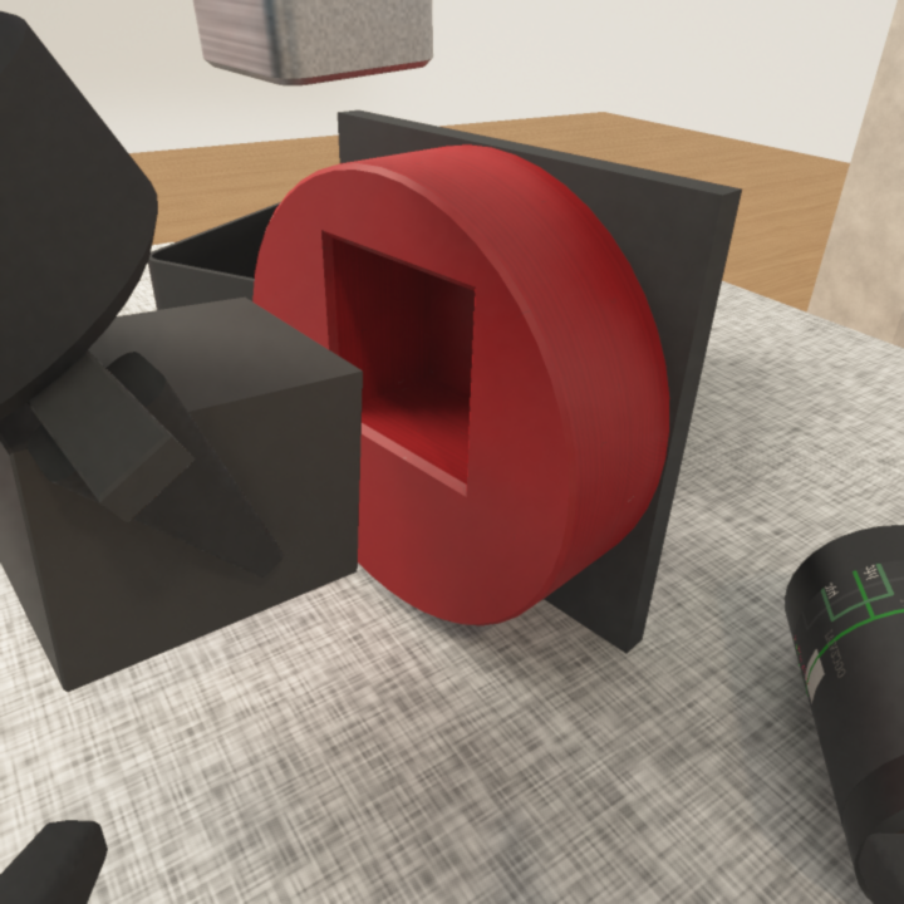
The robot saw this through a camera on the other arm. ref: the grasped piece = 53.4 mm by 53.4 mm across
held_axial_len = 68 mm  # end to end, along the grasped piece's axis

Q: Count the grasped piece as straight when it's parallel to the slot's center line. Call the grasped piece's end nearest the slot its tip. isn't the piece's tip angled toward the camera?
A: yes
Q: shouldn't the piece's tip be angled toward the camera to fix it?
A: no
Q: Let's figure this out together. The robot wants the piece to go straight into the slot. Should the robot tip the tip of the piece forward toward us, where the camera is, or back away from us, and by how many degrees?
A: Back away from us, 2 degrees.
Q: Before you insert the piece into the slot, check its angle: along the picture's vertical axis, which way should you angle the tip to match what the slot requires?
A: Up
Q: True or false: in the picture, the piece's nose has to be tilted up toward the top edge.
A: True
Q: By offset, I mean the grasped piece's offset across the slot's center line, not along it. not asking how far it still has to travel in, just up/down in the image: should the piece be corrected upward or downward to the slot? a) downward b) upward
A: b
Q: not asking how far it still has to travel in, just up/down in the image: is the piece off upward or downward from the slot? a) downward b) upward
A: a
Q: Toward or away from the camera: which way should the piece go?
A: Toward the camera
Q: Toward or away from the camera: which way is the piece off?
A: Away from the camera
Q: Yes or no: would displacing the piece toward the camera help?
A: Yes
